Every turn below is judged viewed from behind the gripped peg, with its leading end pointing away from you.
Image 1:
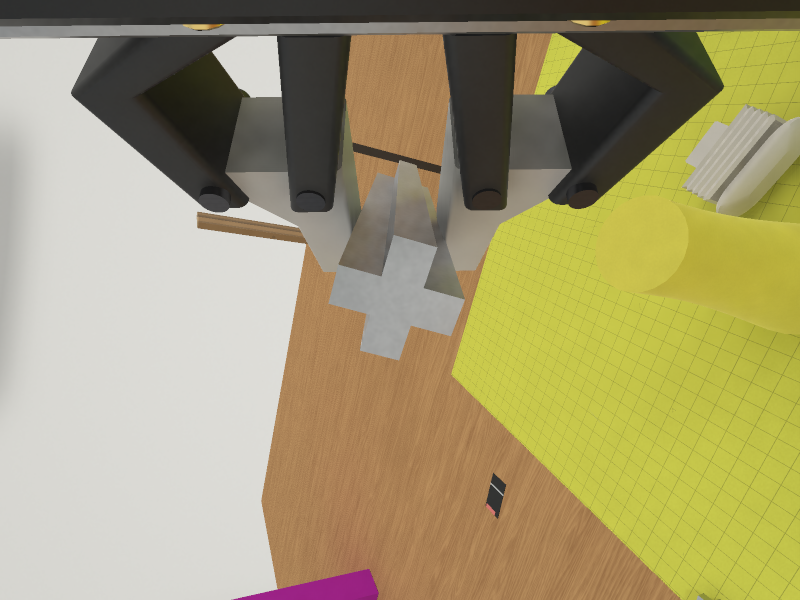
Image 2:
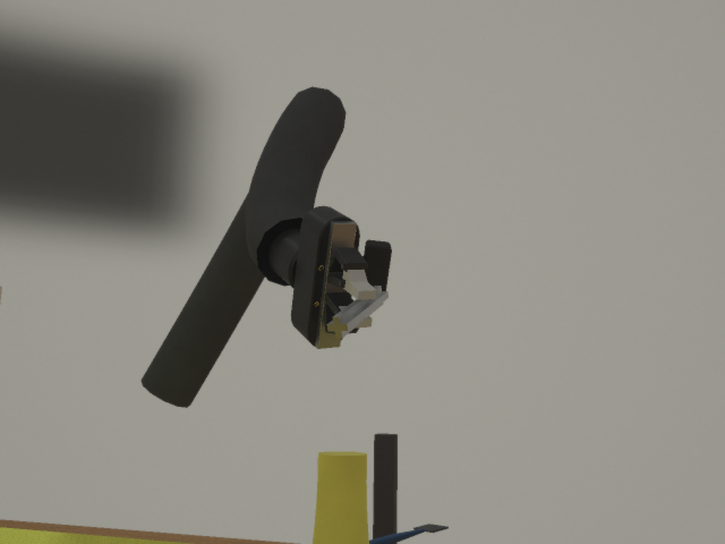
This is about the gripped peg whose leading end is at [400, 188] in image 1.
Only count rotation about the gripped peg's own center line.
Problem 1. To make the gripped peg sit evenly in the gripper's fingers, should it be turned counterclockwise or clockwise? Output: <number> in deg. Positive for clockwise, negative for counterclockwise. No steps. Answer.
-17
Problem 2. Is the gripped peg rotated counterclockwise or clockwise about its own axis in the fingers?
clockwise
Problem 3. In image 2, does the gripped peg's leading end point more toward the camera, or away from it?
toward
